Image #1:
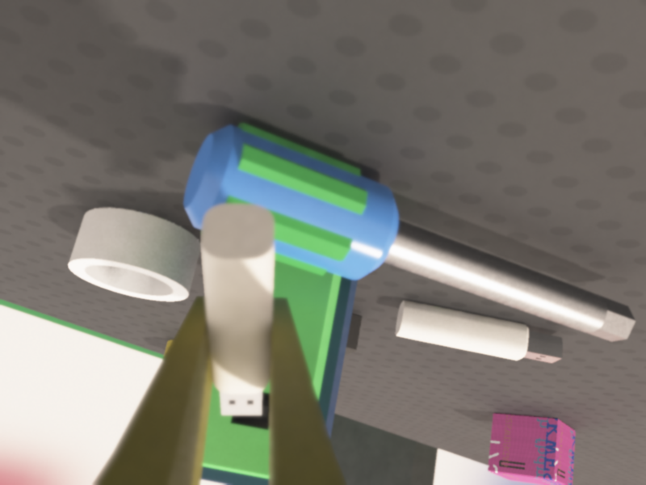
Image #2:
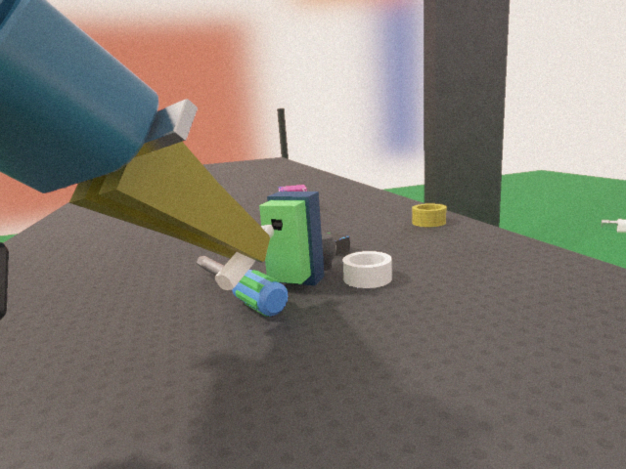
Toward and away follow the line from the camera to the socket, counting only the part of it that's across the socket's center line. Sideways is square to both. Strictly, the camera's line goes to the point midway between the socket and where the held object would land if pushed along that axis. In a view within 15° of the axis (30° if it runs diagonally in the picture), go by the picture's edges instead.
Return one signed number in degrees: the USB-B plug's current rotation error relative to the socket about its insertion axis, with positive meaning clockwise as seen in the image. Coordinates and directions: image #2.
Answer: -12.3
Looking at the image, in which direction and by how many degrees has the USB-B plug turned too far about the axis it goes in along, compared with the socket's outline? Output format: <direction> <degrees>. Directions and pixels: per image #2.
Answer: counterclockwise 12.3
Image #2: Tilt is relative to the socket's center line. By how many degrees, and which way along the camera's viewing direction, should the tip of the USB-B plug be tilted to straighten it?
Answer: 13.7° away from the camera
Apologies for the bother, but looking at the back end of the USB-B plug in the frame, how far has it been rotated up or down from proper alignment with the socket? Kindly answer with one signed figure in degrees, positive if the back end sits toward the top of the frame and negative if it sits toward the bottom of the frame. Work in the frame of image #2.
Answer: -15.1°
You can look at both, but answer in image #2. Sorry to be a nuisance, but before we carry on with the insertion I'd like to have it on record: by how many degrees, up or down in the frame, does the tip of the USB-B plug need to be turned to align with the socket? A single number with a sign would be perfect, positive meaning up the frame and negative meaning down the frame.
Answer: -15.1°
